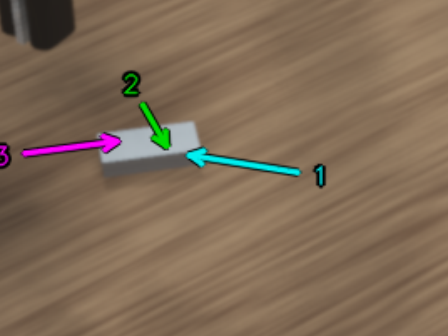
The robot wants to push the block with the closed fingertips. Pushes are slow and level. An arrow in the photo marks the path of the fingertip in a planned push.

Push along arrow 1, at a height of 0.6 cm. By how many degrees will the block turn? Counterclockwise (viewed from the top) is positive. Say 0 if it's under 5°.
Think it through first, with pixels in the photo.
The push goes from (297, 172) to (189, 155).
In the photo, it goes mostly left.
The center of mass is at (148, 149).
The push's line passes through the center of mass.
Pushing left, through the center of mass, slides it with almost no turn.
Answer: 0
